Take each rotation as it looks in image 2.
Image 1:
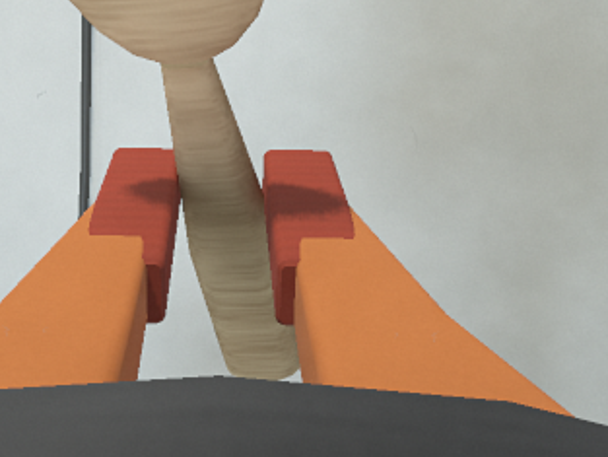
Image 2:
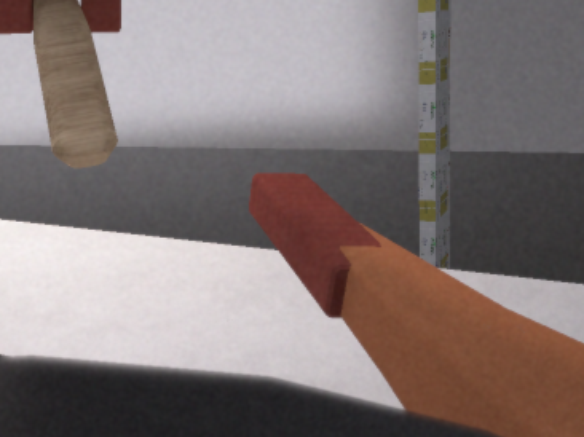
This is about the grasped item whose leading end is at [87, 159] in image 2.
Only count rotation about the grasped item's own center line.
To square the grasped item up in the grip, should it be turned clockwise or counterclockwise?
Clockwise
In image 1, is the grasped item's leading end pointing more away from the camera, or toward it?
Away
